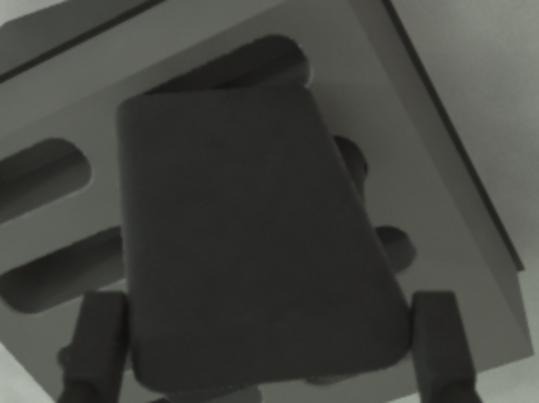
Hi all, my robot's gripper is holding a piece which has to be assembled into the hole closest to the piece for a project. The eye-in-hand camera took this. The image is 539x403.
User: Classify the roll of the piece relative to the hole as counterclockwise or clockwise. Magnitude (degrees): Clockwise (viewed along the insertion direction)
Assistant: Clockwise, 28.6 degrees
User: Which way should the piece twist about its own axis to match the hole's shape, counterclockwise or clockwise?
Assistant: Counterclockwise
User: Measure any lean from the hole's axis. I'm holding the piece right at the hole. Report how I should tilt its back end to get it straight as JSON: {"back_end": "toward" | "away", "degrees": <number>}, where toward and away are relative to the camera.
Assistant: {"back_end": "away", "degrees": 5.9}
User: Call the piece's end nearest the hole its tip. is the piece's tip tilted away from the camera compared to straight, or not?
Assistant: yes
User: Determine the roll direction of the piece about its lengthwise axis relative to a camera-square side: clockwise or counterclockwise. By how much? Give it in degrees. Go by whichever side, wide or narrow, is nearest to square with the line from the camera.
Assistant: Clockwise, 11.2 degrees
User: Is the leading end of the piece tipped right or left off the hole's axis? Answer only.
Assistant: Left
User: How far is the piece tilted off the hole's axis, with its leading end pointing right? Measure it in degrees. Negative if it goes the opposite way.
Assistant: -12.1
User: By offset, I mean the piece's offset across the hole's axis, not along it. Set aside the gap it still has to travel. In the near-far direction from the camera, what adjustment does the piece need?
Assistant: Move it nearer the camera.
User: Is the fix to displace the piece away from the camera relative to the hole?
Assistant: No
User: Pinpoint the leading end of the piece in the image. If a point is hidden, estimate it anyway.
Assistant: (216, 117)
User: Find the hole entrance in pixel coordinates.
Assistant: (214, 97)
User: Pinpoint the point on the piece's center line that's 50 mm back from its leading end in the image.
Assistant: (246, 235)
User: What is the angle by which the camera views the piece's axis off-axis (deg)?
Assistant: 27.8 degrees
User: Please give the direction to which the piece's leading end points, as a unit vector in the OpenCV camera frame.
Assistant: [-0.16, -0.54, 0.83]
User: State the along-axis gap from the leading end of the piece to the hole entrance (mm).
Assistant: 5.3 mm
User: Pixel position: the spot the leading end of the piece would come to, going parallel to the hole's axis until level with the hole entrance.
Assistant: (218, 106)
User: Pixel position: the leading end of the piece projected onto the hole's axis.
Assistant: (211, 108)
